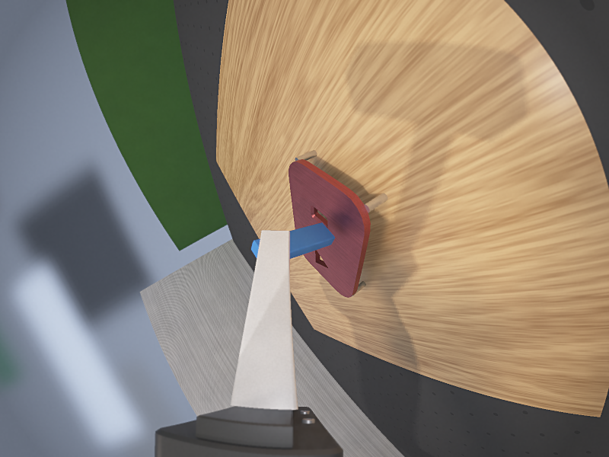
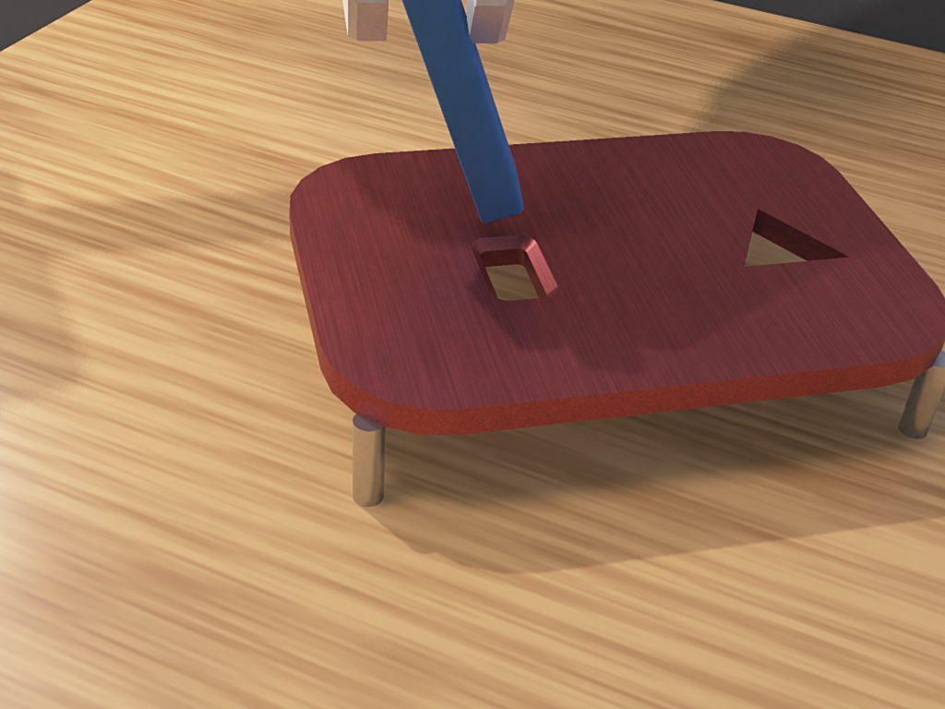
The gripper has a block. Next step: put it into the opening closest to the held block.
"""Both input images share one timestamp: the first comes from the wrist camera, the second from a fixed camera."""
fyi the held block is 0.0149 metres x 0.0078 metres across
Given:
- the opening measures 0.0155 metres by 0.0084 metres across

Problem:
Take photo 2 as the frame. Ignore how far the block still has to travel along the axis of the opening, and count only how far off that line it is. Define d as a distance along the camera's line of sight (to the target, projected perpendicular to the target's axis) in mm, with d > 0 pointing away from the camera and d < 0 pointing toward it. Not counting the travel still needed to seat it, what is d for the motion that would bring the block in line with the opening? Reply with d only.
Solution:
-14.2
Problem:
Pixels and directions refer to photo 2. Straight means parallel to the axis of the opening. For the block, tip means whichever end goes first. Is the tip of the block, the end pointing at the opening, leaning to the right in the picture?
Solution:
Yes
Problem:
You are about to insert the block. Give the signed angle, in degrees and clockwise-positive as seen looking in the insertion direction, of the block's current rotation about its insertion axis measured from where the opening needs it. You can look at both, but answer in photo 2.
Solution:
+9°
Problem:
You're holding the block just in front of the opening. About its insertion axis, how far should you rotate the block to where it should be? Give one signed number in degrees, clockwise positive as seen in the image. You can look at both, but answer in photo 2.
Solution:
-9°
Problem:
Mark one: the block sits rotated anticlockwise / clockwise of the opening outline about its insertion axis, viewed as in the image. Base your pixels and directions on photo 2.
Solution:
clockwise
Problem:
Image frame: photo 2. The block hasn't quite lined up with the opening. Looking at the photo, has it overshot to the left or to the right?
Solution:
It has overshot to the left.
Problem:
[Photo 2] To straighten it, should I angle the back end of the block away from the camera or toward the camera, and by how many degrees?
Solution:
Away from the camera, 6 degrees
